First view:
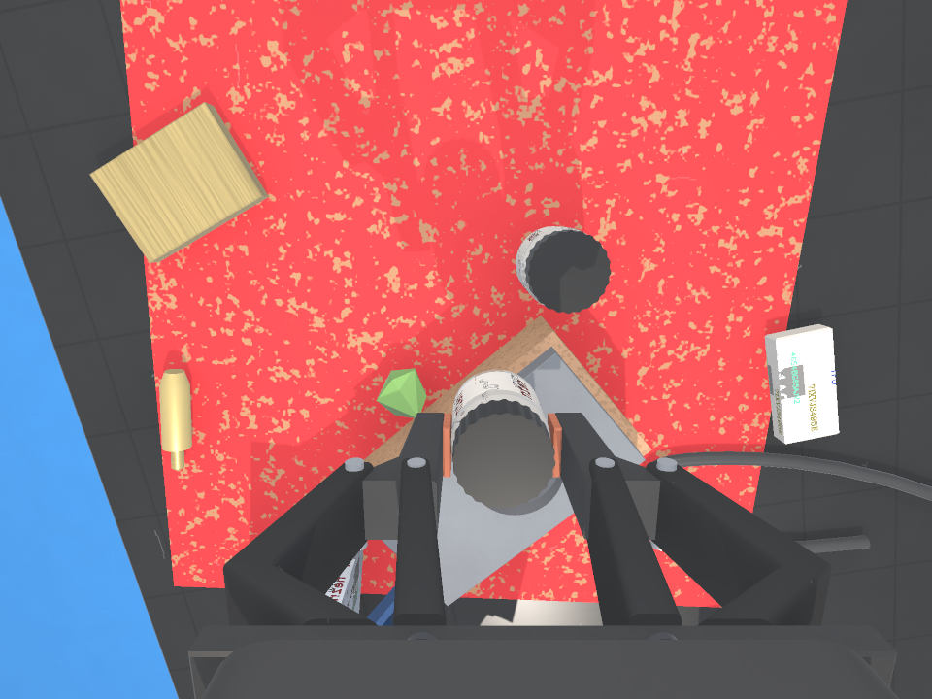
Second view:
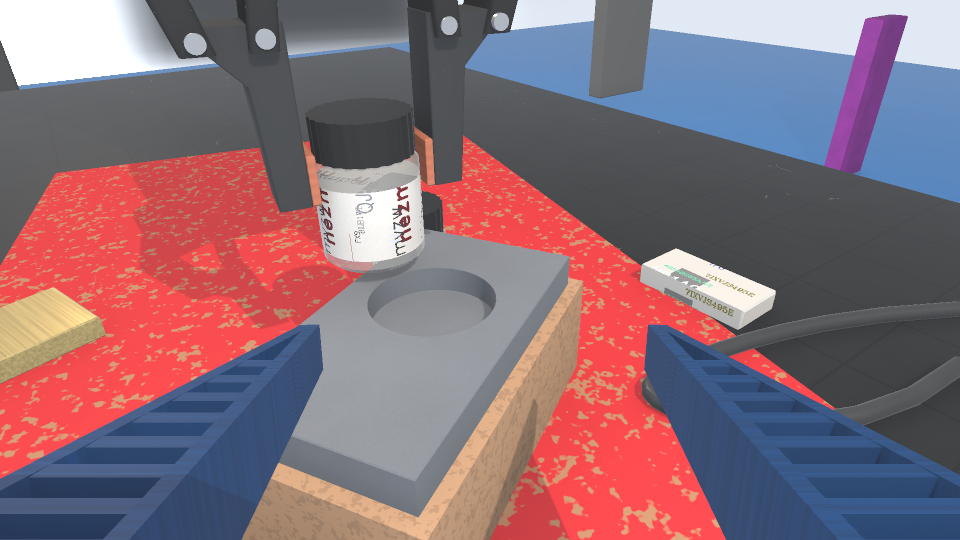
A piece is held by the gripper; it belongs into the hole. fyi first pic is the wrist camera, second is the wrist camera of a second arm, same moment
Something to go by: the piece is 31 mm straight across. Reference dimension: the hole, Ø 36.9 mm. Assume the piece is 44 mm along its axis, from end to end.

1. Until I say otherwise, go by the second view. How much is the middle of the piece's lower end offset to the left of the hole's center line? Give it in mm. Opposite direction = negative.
15.5
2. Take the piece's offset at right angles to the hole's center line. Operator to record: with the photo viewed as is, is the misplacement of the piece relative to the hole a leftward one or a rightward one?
Leftward
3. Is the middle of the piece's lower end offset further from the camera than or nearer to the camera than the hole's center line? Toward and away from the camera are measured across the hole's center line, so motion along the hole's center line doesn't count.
Further
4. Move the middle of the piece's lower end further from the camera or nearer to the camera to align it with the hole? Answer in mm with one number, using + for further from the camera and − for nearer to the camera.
-23.8
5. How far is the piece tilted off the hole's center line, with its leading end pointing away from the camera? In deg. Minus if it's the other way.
0.0
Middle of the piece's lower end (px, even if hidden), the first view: (495, 408)
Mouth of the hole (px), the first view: (515, 471)
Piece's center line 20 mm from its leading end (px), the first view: (498, 429)
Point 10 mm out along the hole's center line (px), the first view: (518, 484)
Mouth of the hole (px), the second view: (432, 299)
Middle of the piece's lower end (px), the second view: (375, 252)
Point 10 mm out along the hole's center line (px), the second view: (430, 268)
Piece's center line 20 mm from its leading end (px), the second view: (368, 192)
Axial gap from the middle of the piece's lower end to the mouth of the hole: 4.6 mm
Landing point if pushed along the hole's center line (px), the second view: (377, 264)
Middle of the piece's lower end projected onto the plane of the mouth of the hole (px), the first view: (495, 404)
